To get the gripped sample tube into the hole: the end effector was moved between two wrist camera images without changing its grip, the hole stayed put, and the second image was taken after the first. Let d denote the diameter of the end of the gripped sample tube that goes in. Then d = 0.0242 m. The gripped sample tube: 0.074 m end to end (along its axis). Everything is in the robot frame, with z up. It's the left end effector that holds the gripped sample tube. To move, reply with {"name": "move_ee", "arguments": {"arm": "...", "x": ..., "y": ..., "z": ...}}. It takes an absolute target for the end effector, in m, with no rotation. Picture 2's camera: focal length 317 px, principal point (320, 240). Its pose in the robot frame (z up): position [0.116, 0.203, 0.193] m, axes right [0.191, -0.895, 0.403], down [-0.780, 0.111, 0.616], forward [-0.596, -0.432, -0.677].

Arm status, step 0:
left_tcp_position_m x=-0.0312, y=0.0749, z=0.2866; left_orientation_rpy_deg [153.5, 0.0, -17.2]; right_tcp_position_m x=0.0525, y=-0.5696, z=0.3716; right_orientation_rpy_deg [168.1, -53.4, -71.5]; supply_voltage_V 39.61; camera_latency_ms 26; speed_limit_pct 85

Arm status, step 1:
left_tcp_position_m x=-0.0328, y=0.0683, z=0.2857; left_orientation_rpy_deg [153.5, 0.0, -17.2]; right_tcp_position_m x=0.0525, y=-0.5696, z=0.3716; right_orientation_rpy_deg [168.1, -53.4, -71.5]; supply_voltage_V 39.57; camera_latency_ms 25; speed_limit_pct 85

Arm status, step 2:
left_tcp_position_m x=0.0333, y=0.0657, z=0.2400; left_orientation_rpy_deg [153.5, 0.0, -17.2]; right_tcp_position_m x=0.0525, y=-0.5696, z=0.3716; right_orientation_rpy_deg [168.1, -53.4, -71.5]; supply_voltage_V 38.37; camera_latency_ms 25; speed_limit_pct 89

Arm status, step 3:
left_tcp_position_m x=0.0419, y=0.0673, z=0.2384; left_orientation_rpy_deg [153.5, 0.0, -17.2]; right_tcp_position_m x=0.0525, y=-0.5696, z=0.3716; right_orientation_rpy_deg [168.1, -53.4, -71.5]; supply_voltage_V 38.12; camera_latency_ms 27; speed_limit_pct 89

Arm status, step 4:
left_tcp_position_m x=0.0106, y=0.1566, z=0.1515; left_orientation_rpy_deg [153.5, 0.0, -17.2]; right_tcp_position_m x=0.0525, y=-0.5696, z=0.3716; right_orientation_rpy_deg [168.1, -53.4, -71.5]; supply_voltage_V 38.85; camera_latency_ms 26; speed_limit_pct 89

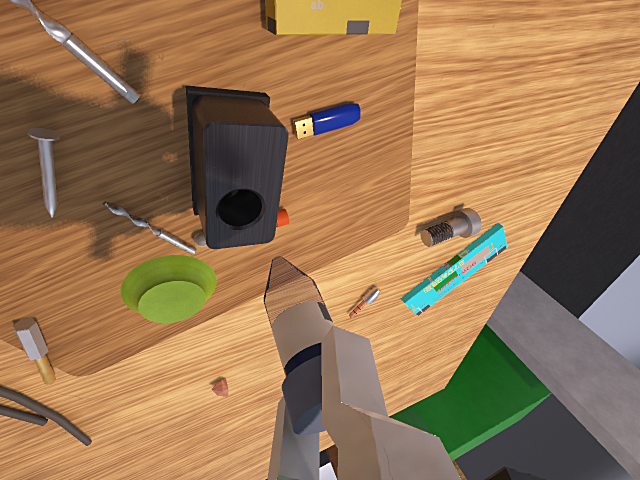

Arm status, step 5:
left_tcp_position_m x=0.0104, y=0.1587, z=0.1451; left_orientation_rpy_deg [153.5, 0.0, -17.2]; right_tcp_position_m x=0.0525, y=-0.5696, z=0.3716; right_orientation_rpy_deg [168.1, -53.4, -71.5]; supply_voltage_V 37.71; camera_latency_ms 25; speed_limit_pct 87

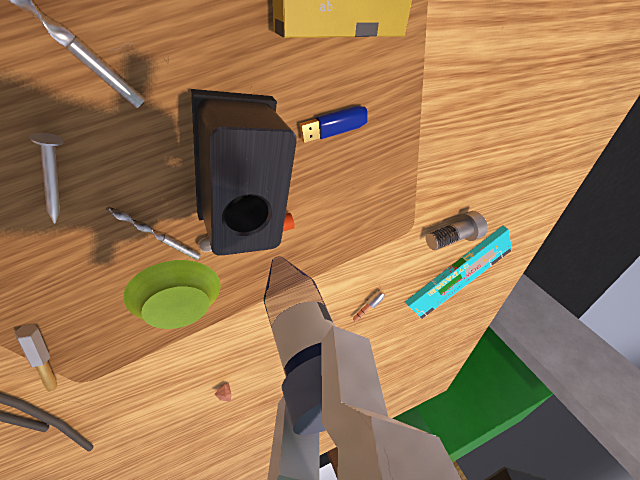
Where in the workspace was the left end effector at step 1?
x=-0.0328, y=0.0683, z=0.2857
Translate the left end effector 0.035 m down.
{"name": "move_ee", "arguments": {"arm": "left", "x": 0.0104, "y": 0.1587, "z": 0.1101}}
